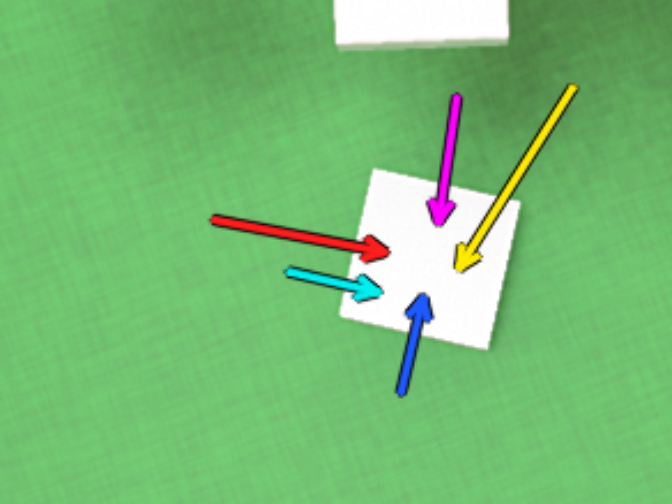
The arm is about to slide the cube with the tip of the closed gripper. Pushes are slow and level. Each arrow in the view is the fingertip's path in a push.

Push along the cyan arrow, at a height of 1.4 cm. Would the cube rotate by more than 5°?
Yes
